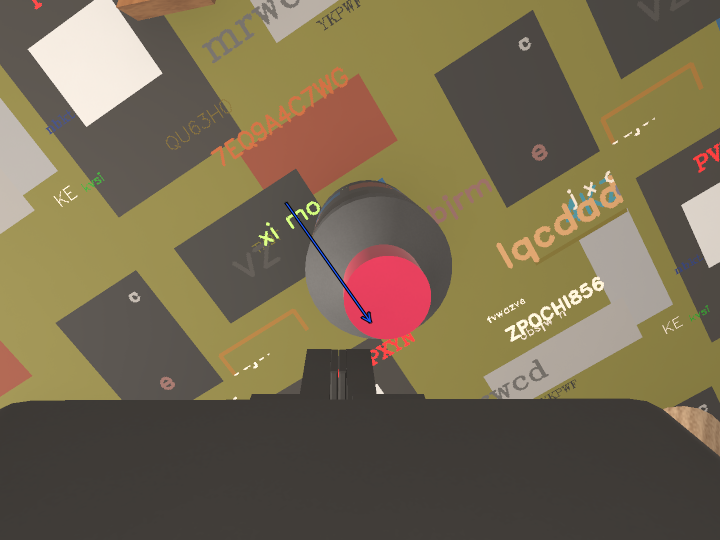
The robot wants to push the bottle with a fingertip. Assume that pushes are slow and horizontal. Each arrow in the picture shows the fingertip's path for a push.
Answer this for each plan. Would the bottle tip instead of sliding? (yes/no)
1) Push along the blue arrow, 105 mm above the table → yes
